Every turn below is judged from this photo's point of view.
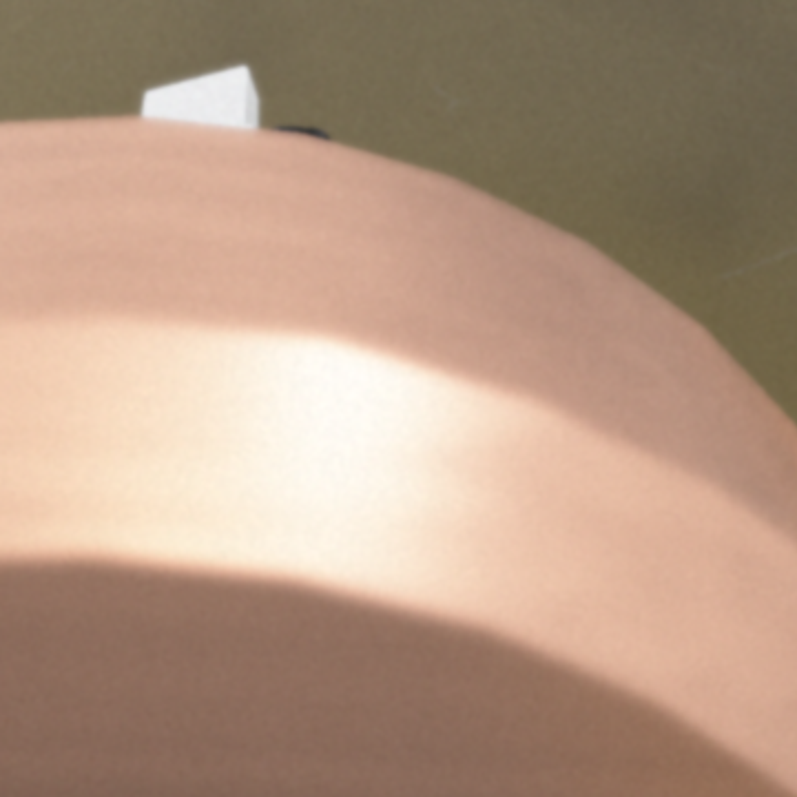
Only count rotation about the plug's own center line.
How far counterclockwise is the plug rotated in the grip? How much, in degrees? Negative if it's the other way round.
19
